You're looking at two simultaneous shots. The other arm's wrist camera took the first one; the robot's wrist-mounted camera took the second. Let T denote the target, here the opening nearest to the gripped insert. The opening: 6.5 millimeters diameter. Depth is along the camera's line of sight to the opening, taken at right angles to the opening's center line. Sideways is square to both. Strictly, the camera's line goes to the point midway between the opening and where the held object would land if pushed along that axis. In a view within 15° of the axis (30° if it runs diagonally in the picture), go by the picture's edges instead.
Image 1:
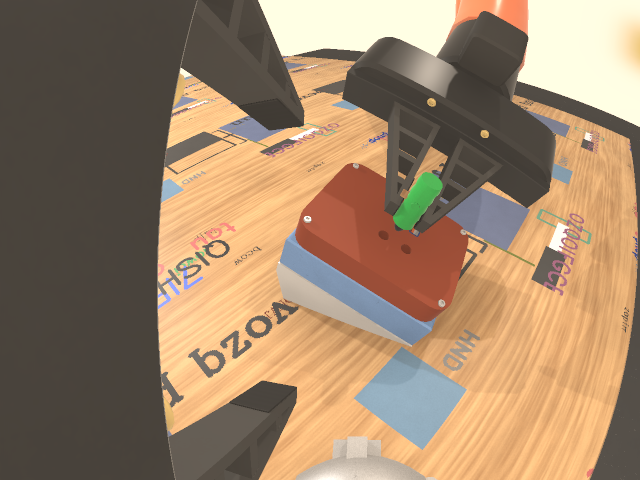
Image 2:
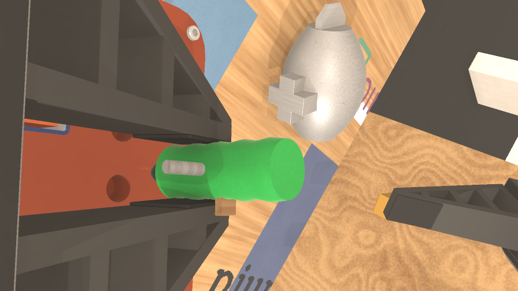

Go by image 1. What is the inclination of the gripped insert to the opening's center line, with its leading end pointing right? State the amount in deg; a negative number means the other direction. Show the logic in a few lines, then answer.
Leading end at [397, 228]
30 mm back along its center line: [426, 189]
If it were straight, that would be at [424, 187]
The difference has a component of 2.5 px right
At about 2.21 px/mm, that's 2.5 / 2.21 = 1.1 mm
Its tail end leans asin(1.1 / 30) = 2° that way, so its leading end points left
Answer: -2
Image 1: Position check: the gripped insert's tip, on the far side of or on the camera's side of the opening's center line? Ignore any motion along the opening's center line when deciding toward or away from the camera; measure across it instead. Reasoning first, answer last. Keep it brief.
Image 1: leading end at [397, 228], opening at [383, 235]
Image 2: leading end at [156, 172], opening at [118, 188]
Let g be the gap along the axis, d the offset away from image 1's camera, and s the offset to the right in image 1
s ≈ 4.1 mm
In image 1 it looks 6.6 mm out along the axis: 0.72 g + 0.69 d - 0.01 s = 6.6
In image 2 it looks 7.7 mm out along the axis: 0.56 g - 0.83 d + 0.01 s = 7.7
Solving: g = 11.0 mm, d = -1.8 mm
Answer: Camera's side
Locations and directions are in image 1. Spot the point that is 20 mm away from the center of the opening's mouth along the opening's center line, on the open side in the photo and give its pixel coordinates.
[399, 210]
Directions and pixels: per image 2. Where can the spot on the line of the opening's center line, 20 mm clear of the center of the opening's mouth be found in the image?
[175, 192]
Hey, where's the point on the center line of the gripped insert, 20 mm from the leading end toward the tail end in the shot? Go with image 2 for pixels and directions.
[222, 170]
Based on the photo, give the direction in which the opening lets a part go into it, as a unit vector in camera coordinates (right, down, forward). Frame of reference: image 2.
[-0.78, 0.01, 0.63]
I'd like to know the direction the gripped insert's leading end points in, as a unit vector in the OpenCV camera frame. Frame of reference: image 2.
[-0.79, 0.05, 0.61]
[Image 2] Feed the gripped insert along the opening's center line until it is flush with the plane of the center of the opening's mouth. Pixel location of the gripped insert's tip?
[127, 171]
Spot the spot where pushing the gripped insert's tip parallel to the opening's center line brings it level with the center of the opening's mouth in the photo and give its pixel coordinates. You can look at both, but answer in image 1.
[388, 241]
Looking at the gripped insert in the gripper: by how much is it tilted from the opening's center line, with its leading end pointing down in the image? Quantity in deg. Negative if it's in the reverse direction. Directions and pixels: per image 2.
2
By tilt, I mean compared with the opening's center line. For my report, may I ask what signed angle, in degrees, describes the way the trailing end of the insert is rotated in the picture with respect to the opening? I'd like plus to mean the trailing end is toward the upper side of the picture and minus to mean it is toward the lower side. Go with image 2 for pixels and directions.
+2°
